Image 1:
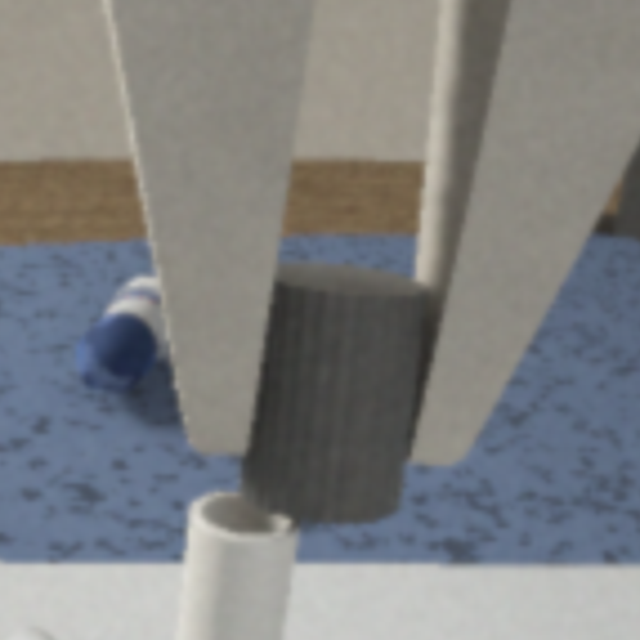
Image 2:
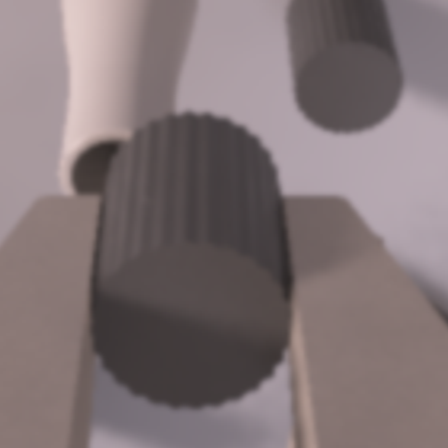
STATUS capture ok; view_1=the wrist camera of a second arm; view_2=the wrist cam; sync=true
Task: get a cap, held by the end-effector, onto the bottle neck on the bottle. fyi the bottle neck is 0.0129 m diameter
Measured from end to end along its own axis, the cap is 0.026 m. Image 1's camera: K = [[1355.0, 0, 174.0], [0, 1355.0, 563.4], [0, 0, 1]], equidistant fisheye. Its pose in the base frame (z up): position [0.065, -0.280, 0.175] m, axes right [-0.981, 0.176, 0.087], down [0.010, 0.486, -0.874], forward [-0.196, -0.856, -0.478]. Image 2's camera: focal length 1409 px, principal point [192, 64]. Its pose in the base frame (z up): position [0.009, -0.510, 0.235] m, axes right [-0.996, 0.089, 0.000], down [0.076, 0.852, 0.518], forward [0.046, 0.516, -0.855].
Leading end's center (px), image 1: [319, 495]
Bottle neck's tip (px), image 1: [245, 514]
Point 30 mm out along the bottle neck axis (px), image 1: [275, 268]
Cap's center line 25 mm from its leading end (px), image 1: [341, 287]
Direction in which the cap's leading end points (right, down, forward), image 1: [-0.07, 0.92, 0.39]
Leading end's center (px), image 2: [193, 188]
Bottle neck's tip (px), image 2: [116, 178]
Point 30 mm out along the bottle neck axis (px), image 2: [102, 364]
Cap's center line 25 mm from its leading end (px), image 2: [190, 321]
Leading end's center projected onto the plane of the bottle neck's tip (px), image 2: [193, 174]
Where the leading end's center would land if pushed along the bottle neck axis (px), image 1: [316, 515]

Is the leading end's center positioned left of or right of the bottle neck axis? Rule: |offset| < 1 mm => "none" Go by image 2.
Right

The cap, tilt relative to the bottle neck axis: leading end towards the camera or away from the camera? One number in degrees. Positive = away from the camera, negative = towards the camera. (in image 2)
6

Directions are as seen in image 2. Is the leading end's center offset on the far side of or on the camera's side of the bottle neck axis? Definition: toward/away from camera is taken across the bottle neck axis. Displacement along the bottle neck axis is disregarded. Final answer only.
Camera's side

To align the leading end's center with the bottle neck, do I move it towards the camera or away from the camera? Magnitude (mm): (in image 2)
Away, 0.9 mm

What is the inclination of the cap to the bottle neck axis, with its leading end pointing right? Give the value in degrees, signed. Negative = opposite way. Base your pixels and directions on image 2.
1

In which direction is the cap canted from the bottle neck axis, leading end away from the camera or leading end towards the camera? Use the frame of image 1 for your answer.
Towards

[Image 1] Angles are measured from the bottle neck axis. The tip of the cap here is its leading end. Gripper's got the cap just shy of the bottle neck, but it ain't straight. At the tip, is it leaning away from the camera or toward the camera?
Toward
